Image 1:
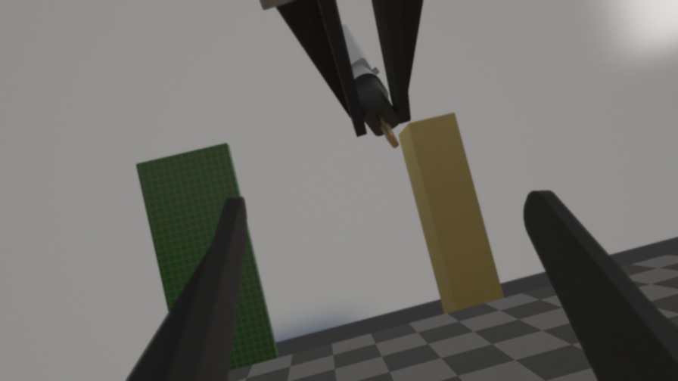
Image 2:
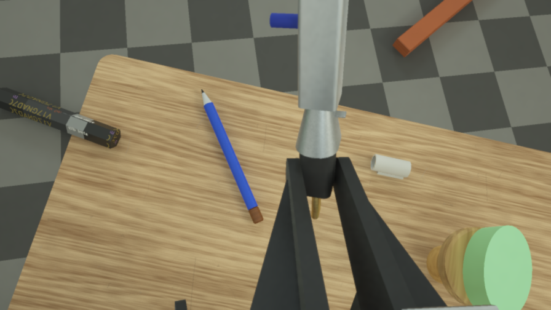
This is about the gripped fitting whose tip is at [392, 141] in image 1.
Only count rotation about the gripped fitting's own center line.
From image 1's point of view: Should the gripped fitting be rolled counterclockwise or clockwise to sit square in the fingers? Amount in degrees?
clockwise, 19 deg
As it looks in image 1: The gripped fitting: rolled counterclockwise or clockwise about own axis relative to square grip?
counterclockwise
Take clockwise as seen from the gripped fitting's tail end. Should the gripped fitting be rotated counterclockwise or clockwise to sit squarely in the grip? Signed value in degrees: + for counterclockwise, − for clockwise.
19
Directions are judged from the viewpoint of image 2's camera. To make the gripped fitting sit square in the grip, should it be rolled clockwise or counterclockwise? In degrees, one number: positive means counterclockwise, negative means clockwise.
19
